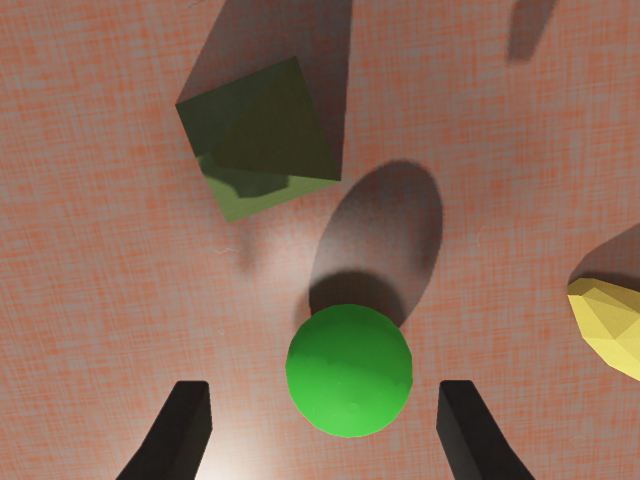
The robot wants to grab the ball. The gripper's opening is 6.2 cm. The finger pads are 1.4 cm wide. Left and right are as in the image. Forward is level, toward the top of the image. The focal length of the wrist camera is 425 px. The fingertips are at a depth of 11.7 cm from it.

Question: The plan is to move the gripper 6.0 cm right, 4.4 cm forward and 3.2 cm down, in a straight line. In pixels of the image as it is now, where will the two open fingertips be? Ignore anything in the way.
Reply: (415, 224) and (610, 223)

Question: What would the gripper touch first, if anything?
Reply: Nothing
